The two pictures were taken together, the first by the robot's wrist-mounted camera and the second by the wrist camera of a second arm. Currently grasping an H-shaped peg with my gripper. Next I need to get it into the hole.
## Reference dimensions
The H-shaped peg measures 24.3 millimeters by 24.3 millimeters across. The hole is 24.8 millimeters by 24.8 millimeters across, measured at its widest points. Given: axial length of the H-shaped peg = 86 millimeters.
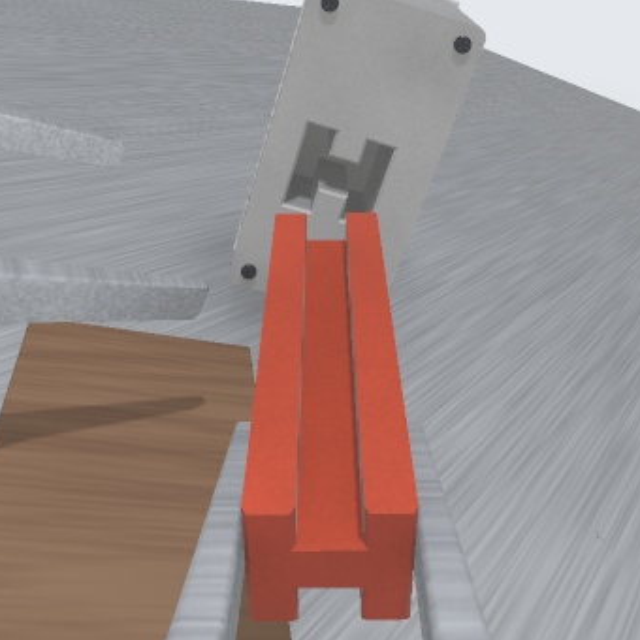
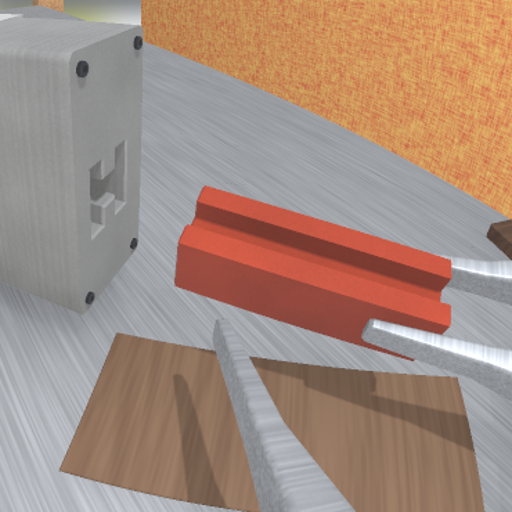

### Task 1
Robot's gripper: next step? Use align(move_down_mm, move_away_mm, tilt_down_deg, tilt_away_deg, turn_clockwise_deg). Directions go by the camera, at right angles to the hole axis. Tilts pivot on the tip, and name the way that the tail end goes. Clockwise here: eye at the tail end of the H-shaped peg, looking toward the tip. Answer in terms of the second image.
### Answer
align(-8.7, -5.7, -3, -4, 17)
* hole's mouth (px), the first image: (338, 177)
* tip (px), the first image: (326, 254)
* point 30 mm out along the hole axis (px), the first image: (339, 220)
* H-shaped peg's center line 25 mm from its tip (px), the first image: (326, 315)
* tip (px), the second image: (188, 236)
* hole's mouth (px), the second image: (110, 187)
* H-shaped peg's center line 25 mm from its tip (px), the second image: (262, 259)
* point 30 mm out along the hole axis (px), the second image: (195, 209)
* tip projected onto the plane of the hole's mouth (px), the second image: (109, 214)
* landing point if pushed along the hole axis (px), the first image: (326, 209)
